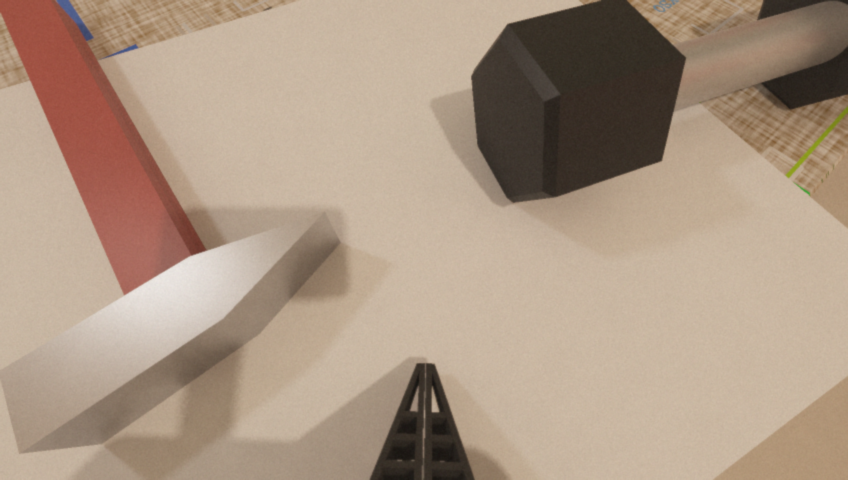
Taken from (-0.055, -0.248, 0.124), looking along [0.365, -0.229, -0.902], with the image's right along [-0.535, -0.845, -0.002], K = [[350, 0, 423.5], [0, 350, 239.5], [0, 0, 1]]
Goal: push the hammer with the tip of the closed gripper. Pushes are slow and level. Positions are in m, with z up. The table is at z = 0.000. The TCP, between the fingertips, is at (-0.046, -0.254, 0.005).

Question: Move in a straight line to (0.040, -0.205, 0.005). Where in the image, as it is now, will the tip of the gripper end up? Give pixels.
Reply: (193, 239)

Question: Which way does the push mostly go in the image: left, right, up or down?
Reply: left

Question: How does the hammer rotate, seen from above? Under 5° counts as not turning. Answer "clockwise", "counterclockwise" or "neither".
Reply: counterclockwise

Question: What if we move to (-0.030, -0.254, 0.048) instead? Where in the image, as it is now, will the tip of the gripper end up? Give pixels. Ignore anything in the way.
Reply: (389, 288)
